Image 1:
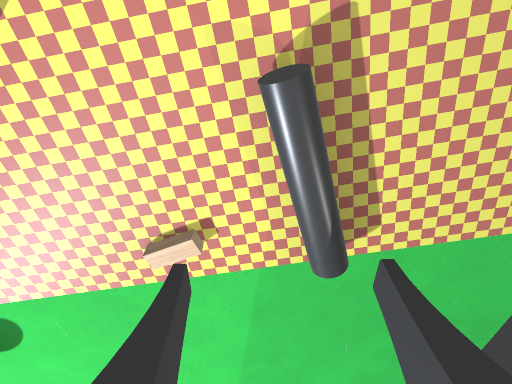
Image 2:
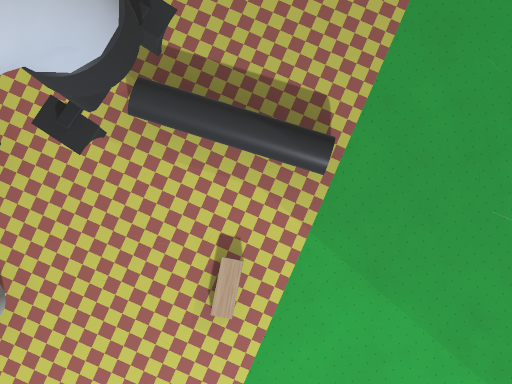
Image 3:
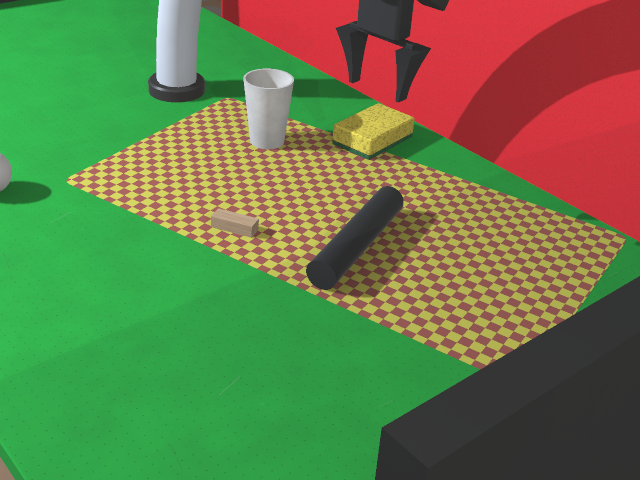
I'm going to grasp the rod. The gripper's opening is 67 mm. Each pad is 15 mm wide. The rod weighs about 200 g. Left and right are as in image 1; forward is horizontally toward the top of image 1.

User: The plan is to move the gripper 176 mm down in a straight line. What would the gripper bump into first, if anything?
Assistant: The rod
